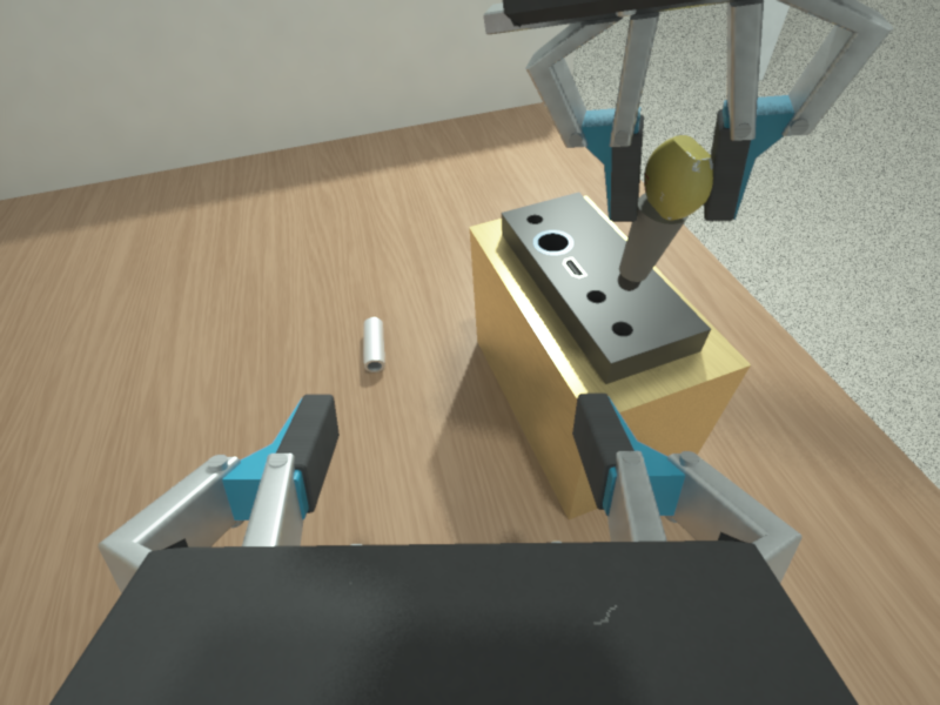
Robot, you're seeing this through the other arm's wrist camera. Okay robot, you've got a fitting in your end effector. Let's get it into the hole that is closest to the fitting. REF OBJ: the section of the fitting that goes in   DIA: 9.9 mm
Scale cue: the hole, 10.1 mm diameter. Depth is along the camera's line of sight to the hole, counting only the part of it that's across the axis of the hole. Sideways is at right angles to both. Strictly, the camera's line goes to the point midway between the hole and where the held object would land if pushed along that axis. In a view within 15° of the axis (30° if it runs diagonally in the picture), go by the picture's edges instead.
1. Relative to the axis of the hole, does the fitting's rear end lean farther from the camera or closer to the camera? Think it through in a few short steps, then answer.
If it were straight, the fitting would be seen about 49° from end-on
It's seen about 48° from end-on
Its rear end leans 49 - 48 = 1° closer to the camera, so its bottom points farther from the camera
Answer: Closer

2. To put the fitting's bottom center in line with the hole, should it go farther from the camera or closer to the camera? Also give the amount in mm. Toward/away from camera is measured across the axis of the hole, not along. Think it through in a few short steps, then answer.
Bottom at (627, 284), hole at (622, 329)
Gap along the axis ≈ 25.2 mm
Pushed straight in, it lands at (617, 323)
Its miss has a component of 4.2 px farther from the camera
Scale that way ≈ 1.48 px/mm
Offset = 4.2 / 1.48 = 2.8 mm
Answer: 2.8 mm closer

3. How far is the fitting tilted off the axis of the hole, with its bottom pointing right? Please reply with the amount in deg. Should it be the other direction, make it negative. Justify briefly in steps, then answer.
Bottom at (627, 284)
50 mm back along its center line: (672, 188)
If it were straight, that would be at (652, 182)
The difference has a component of 21.2 px right
At about 2.86 px/mm, that's 21.2 / 2.86 = 7.4 mm
Its rear end leans asin(7.4 / 50) = 9° that way, so its bottom points left
Answer: -9

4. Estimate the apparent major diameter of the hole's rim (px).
22

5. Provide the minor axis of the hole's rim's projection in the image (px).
15

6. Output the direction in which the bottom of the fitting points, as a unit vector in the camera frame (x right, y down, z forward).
[-0.07, 0.59, 0.81]

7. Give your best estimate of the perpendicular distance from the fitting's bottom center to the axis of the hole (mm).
4.0
